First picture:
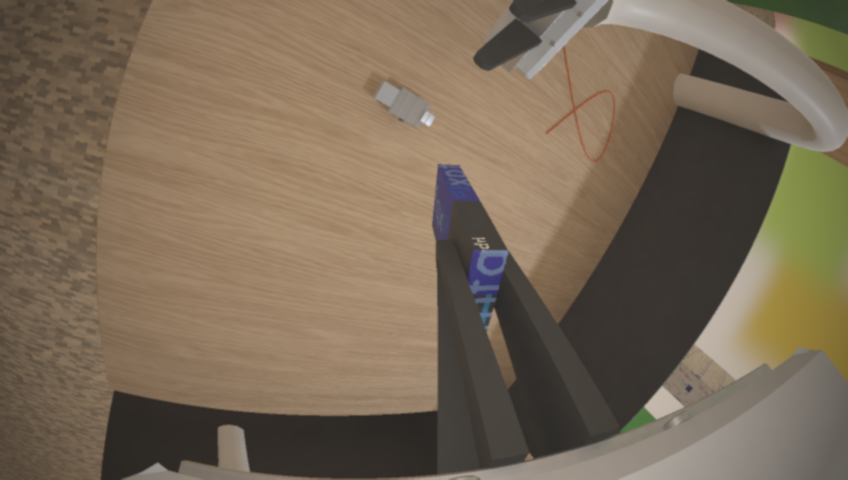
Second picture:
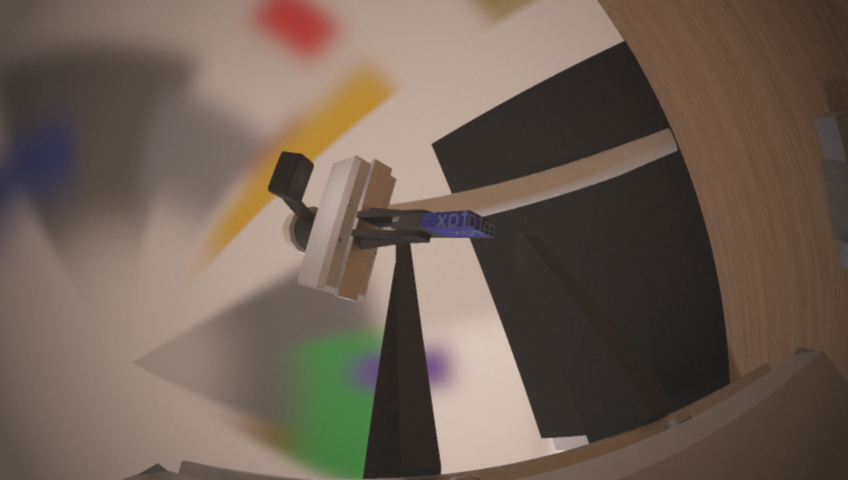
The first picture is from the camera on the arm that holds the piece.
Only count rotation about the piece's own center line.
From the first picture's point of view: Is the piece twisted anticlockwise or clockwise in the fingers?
Clockwise
